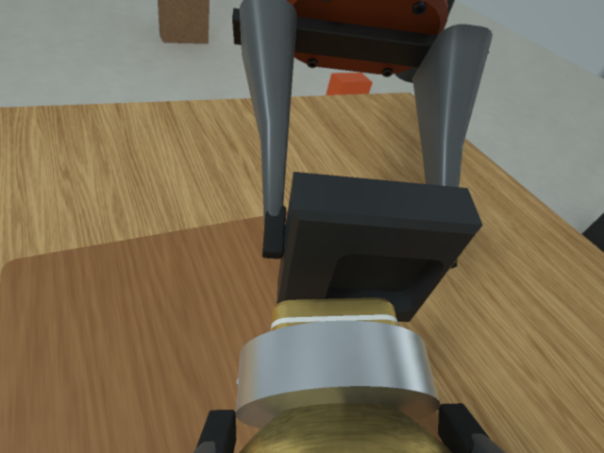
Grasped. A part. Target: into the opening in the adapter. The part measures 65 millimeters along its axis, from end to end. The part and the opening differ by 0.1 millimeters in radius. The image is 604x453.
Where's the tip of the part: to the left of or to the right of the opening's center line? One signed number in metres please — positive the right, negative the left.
-0.016

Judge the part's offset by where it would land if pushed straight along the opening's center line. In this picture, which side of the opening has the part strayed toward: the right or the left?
It has strayed toward the left.

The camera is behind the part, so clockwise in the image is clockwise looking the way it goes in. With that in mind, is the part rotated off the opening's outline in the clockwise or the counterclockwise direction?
It's rotated off in the counterclockwise direction.

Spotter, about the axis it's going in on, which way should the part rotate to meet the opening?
Clockwise

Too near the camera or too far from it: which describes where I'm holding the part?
Too near the camera.

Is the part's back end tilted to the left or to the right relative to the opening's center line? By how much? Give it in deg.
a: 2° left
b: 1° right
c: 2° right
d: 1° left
c

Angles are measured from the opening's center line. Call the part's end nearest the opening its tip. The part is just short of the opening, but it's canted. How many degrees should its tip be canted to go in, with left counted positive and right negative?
-2°

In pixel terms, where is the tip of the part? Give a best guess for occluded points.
[329, 326]

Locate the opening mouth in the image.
[379, 286]

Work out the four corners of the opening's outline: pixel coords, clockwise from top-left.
[340, 252], [448, 260], [411, 312], [321, 307]

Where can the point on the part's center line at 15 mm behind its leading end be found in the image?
[334, 379]

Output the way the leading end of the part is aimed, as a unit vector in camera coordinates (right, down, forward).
[-0.04, -0.75, 0.66]

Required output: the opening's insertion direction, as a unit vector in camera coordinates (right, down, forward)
[0.00, -0.76, 0.65]

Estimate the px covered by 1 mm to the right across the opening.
3.2

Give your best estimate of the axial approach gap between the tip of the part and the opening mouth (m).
0.015

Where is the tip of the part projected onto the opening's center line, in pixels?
[386, 330]

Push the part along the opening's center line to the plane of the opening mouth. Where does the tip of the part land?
[327, 281]

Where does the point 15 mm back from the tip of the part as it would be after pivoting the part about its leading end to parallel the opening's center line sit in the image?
[332, 379]
